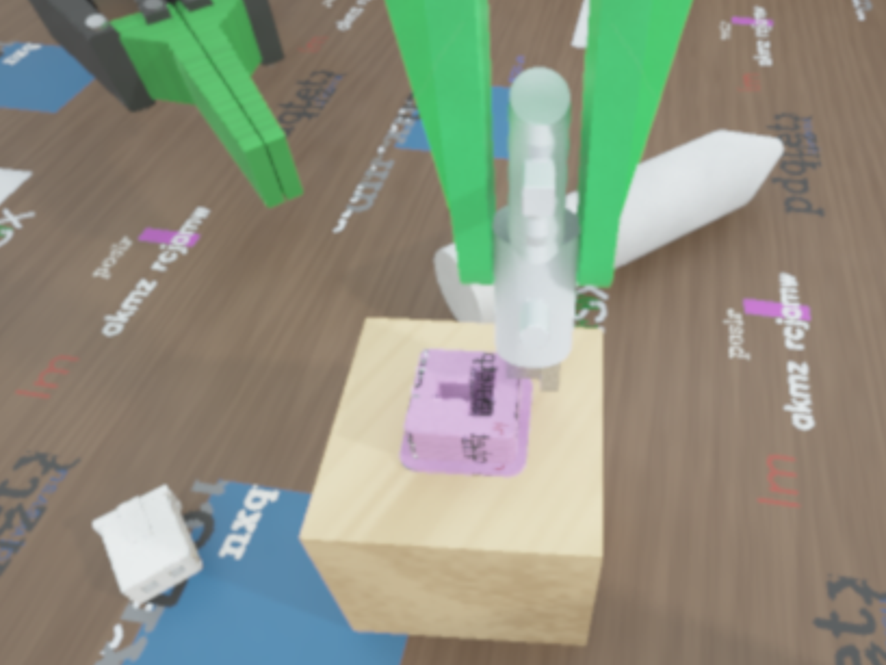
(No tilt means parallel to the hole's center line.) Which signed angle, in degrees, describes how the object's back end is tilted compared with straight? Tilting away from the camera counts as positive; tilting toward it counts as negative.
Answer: +8.0°
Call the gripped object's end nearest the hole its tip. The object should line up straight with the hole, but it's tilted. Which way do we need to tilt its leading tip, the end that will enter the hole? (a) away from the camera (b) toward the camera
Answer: a
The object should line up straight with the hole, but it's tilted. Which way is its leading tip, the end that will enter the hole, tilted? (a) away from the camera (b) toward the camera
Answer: b
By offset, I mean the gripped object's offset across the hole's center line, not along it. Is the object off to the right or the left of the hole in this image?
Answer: The right
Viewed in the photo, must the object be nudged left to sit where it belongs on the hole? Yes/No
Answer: Yes
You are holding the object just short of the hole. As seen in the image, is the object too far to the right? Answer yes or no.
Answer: Yes
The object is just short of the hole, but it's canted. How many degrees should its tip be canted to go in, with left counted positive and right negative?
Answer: -1.7°
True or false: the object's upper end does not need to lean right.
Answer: true
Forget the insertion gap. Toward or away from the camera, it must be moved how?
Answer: Toward the camera
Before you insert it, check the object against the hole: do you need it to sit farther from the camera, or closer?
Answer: Closer
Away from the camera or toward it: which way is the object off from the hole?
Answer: away
